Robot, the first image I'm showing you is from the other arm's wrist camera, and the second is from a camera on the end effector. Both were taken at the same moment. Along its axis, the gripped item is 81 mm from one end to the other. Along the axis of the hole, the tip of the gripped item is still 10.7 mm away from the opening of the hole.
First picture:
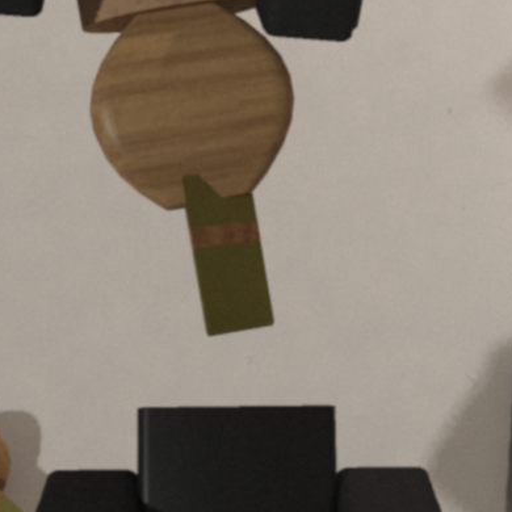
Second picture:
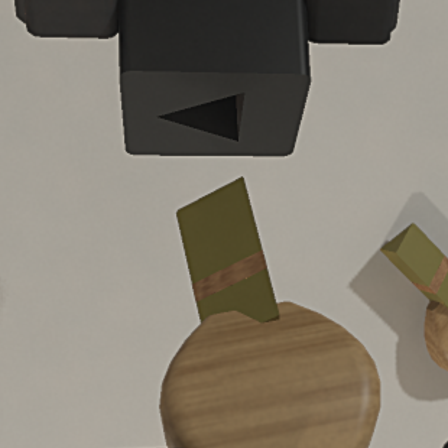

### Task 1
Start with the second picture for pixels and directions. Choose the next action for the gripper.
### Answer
Tilt the gripped item's tail end 10° left and 10° away from the camera, pivoting on its tip. Twist it 3° clockwise, as seen from its tail end. Move the gripped item 0.5 mm left and 2.2 mm towards the camera. Then push it straight in.
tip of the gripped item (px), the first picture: (230, 332)
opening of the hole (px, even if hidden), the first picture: (236, 414)
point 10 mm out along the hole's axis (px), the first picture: (235, 335)
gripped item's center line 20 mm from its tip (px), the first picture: (203, 177)
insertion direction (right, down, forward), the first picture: [0.01, 0.99, -0.12]
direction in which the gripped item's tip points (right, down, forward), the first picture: [0.17, 0.98, 0.06]
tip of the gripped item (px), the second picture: (220, 202)
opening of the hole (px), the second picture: (213, 117)
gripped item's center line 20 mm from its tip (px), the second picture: (254, 340)
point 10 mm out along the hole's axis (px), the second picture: (216, 190)
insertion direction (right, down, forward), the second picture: [-0.06, -0.97, 0.24]
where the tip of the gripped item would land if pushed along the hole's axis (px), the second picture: (217, 126)
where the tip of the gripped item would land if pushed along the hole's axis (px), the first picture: (231, 415)
